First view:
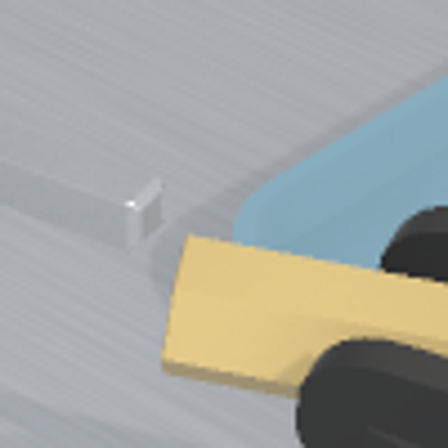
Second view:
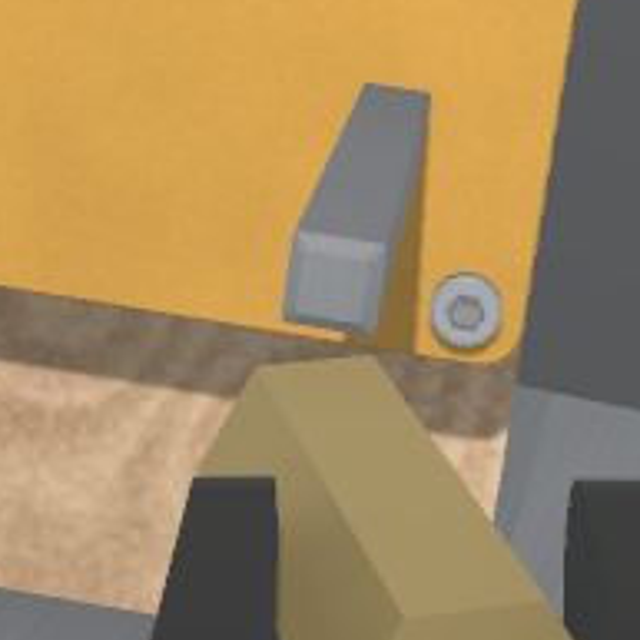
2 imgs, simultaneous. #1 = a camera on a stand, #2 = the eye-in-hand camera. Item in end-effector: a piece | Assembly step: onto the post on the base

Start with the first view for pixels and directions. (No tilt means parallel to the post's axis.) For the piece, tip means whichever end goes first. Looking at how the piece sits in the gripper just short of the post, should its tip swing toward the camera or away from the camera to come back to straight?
Its tip should swing 20° away from the camera.
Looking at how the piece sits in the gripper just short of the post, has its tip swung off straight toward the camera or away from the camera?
Its tip has swung 20° toward the camera.
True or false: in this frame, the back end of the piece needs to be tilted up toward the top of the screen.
False
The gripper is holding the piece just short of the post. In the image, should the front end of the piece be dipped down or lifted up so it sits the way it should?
up
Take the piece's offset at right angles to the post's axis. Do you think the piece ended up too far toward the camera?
No
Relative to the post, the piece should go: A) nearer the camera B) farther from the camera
A
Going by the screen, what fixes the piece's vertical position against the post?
Bring it higher
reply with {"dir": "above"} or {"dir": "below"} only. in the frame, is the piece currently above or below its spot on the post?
{"dir": "below"}
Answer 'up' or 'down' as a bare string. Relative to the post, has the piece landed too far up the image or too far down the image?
down
